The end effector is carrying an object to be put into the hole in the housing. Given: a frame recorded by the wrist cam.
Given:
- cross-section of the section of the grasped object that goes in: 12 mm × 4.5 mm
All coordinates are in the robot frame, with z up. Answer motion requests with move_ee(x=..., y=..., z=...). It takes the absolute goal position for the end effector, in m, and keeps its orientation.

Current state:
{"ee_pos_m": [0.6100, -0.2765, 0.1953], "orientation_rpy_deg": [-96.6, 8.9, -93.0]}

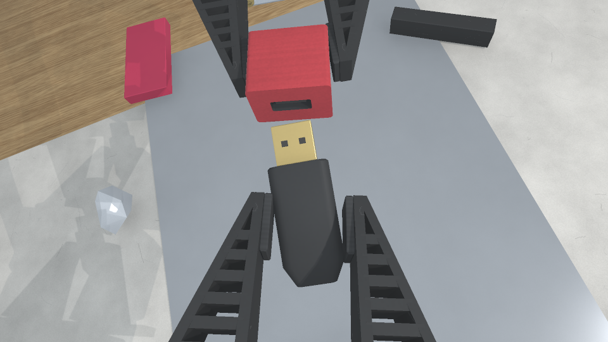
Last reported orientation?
[-96.6, 8.9, -93.0]
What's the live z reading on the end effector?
0.1953
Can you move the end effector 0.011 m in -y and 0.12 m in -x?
move_ee(x=0.4900, y=-0.2875, z=0.1953)
